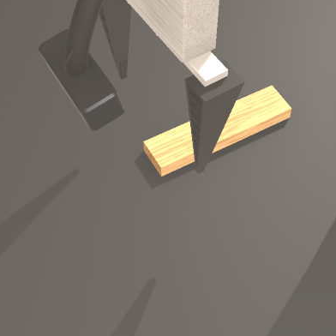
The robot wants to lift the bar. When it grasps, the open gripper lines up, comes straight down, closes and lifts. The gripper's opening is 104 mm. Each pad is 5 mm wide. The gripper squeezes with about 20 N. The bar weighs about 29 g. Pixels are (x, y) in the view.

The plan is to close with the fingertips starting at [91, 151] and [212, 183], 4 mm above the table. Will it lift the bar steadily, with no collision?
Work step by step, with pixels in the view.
Way in: clear.
The fingers overlap it by 9 mm from their tips.
They meet a corner or a slope.
That's too steep for friction to hold.
Answer: No.
